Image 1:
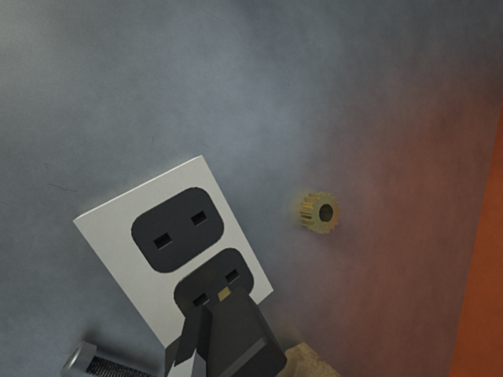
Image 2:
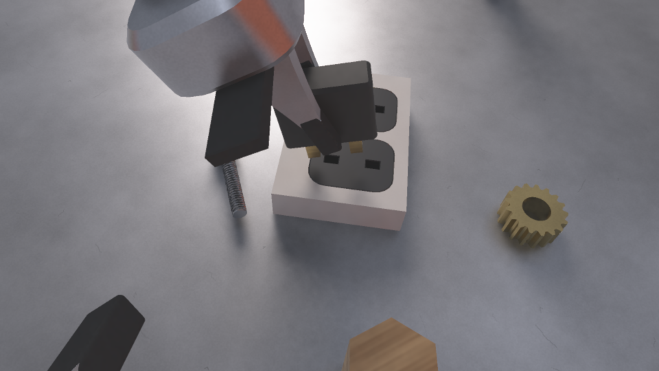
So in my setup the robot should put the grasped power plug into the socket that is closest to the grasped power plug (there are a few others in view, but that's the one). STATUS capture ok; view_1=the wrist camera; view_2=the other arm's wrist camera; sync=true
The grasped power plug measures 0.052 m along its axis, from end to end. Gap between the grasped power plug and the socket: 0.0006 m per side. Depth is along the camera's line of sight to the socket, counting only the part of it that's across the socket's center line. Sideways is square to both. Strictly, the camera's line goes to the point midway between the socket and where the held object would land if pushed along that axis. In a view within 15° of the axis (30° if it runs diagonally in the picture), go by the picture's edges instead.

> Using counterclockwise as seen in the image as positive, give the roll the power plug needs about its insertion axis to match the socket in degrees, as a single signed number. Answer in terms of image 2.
-9

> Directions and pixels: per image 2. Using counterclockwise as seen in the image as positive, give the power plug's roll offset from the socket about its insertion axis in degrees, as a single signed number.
9

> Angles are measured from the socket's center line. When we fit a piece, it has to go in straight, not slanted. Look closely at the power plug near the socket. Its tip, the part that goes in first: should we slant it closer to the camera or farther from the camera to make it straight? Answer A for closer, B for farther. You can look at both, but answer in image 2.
A

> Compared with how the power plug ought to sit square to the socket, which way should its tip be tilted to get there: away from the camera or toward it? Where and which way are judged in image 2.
Toward it

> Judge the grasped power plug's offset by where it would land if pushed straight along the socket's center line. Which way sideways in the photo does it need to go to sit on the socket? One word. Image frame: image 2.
right

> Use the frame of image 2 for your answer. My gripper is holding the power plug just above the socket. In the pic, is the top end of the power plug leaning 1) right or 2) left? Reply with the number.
2
